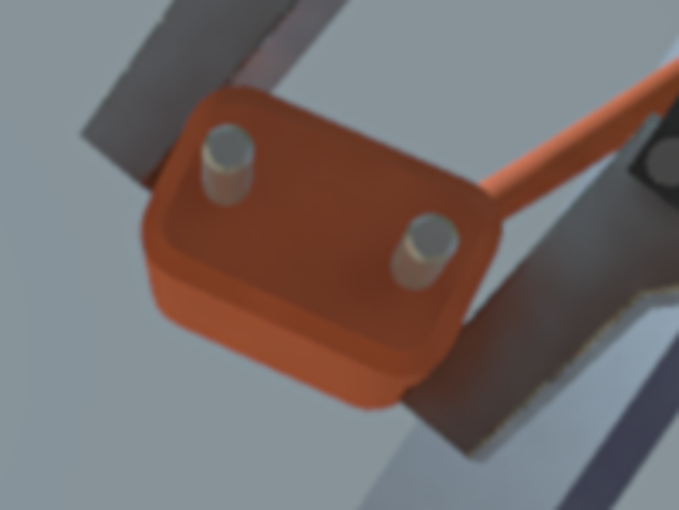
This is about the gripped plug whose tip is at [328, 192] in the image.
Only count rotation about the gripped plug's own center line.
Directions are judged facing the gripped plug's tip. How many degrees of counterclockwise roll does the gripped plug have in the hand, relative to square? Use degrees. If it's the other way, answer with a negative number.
16
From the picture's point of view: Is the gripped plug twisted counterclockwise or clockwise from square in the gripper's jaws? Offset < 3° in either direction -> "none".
counterclockwise
